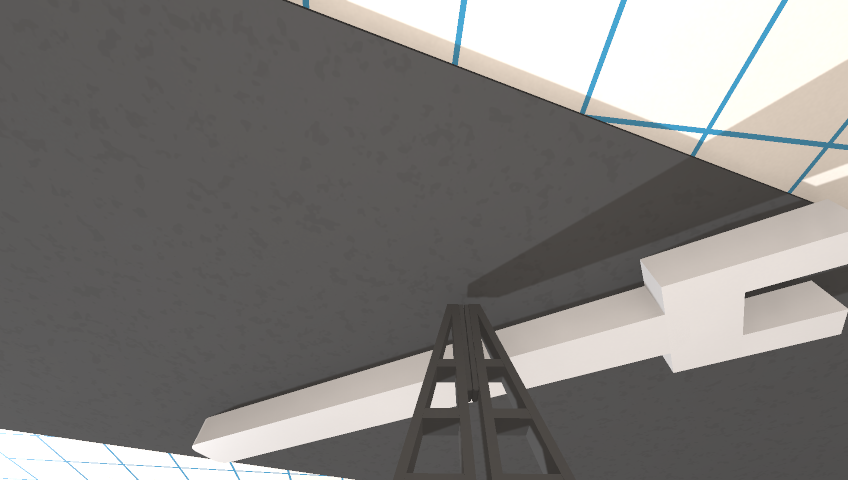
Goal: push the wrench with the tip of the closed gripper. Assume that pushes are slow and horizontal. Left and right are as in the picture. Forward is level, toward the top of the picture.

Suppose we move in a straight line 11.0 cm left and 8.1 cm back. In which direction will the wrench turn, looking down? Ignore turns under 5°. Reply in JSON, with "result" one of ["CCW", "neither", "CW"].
{"result": "neither"}
